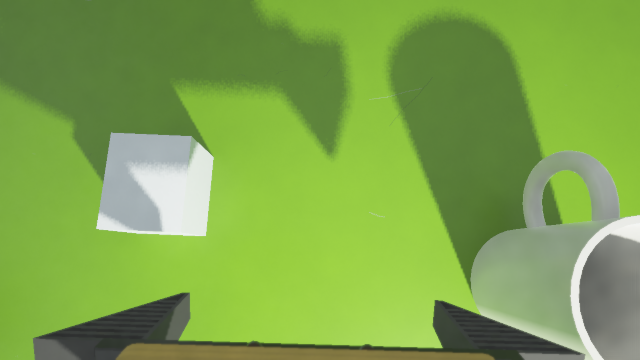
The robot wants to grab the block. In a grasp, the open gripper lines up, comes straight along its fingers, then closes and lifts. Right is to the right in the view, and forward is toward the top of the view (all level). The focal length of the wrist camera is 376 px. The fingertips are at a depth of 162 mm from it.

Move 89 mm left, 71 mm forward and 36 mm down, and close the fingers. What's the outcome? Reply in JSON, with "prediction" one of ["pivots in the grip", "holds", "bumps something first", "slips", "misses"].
{"prediction": "holds"}
